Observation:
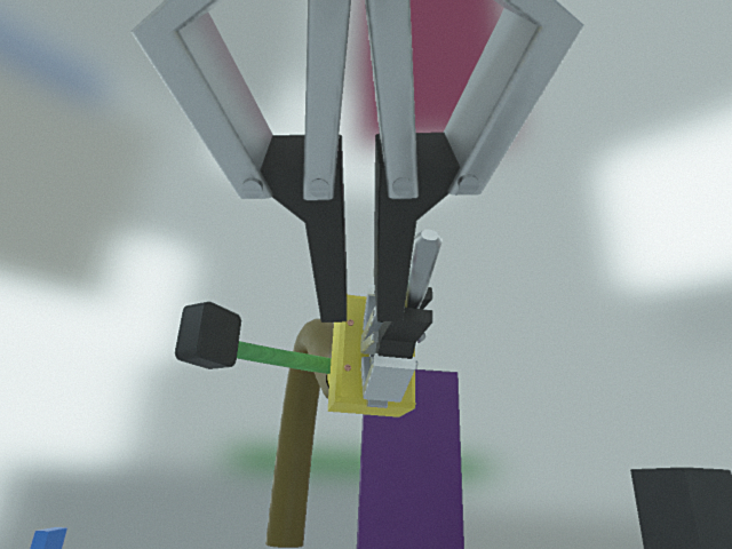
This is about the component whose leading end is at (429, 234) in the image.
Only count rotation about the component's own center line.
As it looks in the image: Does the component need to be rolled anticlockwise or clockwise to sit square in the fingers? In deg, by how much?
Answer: 10.9 deg anticlockwise
